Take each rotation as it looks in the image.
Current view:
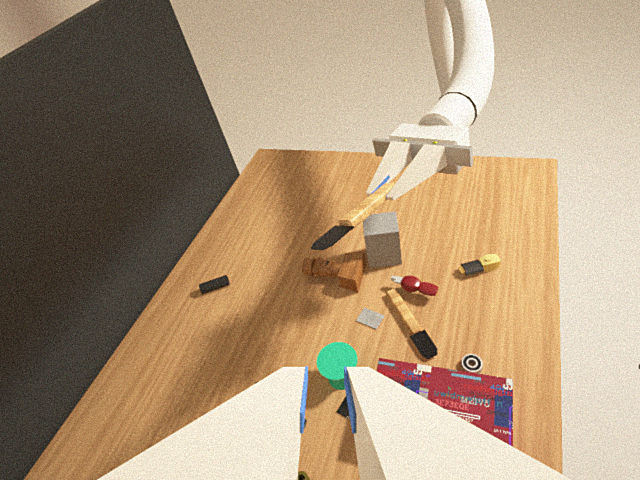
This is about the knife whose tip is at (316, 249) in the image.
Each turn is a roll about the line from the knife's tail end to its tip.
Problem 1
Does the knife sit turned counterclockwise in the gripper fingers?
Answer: Yes
